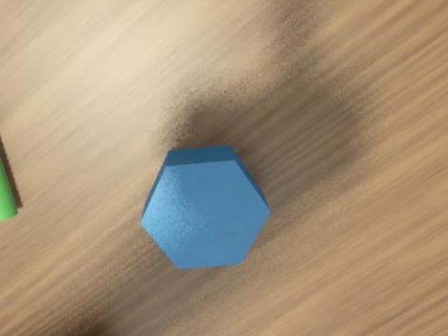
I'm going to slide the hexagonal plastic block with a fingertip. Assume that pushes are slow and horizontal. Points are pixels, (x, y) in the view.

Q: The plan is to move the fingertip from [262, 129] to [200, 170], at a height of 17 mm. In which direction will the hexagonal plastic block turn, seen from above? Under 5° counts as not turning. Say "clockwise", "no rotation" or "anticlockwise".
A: anticlockwise
